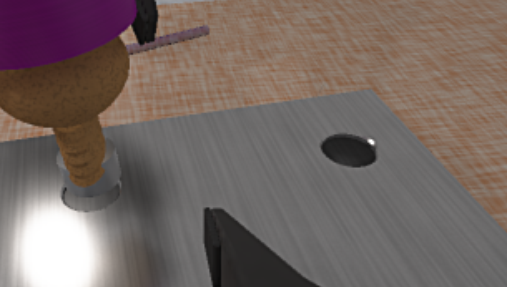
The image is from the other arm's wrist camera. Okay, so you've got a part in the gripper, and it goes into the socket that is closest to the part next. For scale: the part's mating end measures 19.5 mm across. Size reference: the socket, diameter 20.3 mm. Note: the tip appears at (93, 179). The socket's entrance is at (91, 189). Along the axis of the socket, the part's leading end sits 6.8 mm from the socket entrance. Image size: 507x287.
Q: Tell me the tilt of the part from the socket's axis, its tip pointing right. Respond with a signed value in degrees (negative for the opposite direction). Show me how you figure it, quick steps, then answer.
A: Tip at (93, 179)
50 mm back along its center line: (52, 46)
If it were straight, that would be at (69, 49)
The difference has a component of 16.2 px left
At about 3.6 px/mm, that's 16.2 / 3.6 = 4.5 mm
Its upper end leans asin(4.5 / 50) = 5° that way, so its tip points right
=> 5

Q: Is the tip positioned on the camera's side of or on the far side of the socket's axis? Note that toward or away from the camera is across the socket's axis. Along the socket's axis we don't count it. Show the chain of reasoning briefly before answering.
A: Tip at (93, 179), socket at (91, 189)
Gap along the axis ≈ 6.8 mm
Pushed straight in, it lands at (96, 193)
Its miss has a component of 4.8 px towards the camera
Scale that way ≈ 1.94 px/mm
Offset = 4.8 / 1.94 = 2.5 mm
=> Camera's side

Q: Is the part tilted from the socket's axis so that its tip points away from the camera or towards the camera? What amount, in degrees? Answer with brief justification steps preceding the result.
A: If it were straight, the part would be seen about 48° from end-on
It's seen about 53° from end-on
Its upper end leans 53 - 48 = 5° away from the camera, so its tip points towards the camera
=> Towards, 5°
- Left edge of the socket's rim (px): (62, 195)
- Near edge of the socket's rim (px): (94, 209)
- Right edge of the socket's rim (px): (119, 184)
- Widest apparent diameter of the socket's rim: 58 px
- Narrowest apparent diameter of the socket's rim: 39 px
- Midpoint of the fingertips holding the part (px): (50, 46)
